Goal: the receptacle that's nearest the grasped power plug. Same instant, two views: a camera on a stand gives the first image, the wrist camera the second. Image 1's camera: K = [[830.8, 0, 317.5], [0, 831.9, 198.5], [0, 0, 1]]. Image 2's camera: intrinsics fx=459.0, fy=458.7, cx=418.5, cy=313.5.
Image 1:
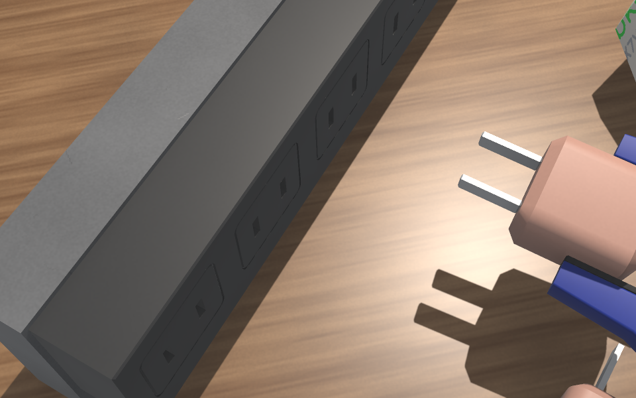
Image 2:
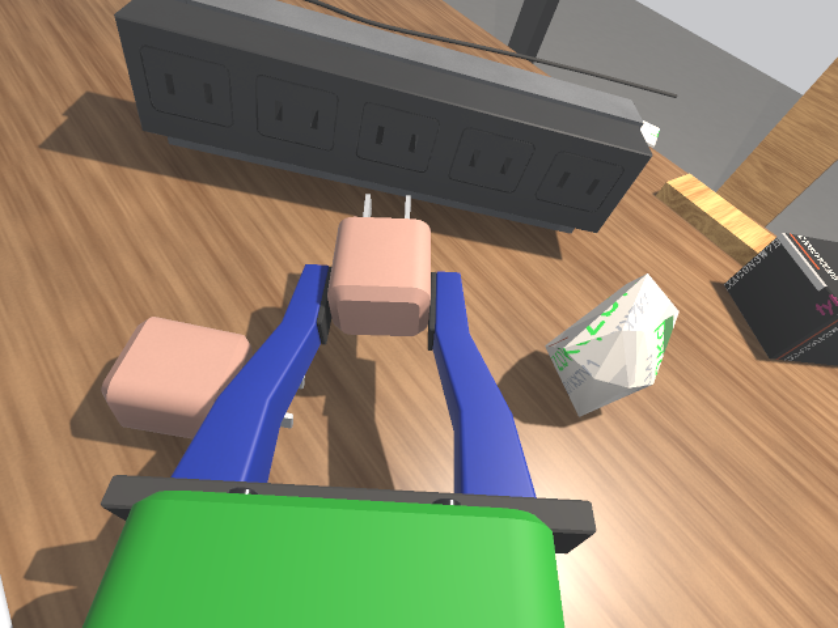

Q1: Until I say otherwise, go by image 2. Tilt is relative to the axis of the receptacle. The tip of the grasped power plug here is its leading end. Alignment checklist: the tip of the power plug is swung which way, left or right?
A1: left
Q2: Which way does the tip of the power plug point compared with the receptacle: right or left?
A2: Left
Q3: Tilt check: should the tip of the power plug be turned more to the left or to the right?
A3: right
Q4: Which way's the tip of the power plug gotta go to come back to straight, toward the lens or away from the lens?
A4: Away
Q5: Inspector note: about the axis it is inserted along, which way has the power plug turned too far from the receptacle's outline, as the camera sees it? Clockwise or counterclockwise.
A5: counterclockwise
